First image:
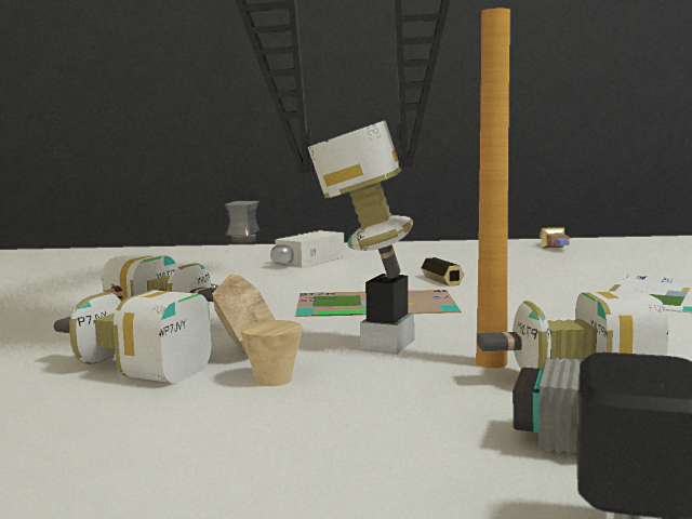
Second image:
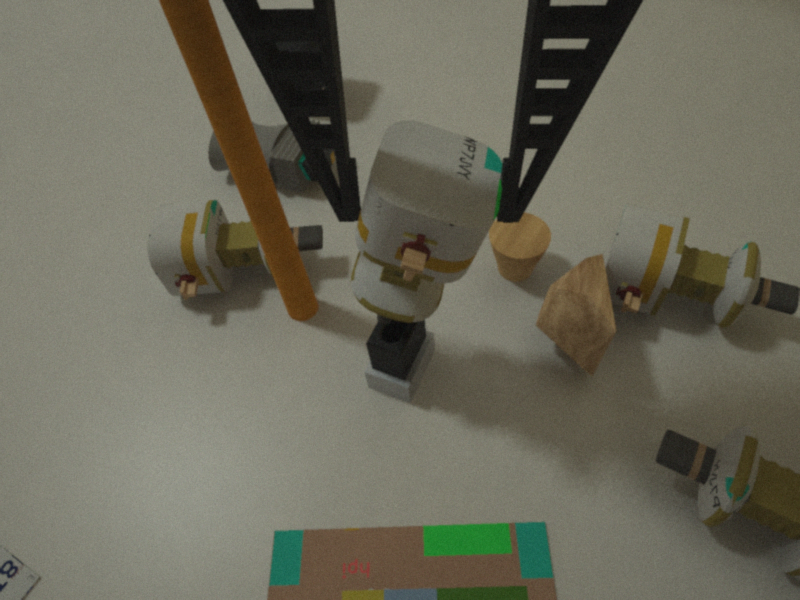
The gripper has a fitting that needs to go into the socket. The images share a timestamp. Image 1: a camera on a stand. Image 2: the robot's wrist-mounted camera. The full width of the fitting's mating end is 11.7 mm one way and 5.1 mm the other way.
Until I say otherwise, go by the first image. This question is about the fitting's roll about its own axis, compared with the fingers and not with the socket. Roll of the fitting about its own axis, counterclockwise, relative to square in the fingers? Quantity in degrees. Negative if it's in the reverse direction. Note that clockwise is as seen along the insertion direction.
-10
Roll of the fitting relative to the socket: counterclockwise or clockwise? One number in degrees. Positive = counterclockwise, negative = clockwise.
12
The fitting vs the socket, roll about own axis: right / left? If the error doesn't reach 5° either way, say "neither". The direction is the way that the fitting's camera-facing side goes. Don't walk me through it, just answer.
Right
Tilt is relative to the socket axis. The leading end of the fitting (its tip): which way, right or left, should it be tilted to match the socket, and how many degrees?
Left, 18°
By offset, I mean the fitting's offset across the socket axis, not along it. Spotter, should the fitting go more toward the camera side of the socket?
No
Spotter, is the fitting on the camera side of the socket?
Yes
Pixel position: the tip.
(394, 274)
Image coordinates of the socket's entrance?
(387, 278)
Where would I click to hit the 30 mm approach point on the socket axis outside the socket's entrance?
(386, 209)
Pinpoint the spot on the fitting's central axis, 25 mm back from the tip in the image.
(376, 220)
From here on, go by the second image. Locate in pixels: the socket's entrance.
(395, 325)
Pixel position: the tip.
(386, 310)
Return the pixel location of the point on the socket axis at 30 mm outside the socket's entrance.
(386, 270)
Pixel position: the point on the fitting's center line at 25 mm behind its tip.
(403, 265)
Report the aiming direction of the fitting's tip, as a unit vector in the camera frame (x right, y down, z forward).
[-0.23, 0.55, 0.80]
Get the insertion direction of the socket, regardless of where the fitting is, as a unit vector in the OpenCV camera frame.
[0.08, 0.57, 0.82]
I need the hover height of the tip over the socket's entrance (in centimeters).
0.23
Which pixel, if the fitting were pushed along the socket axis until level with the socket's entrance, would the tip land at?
(386, 314)
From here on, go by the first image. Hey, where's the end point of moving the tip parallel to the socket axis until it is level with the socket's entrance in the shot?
(394, 280)
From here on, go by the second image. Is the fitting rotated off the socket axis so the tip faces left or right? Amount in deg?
17° left
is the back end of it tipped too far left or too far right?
right
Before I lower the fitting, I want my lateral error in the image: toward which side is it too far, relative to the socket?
The left.
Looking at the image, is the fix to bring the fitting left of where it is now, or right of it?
The fix is to bring it right.
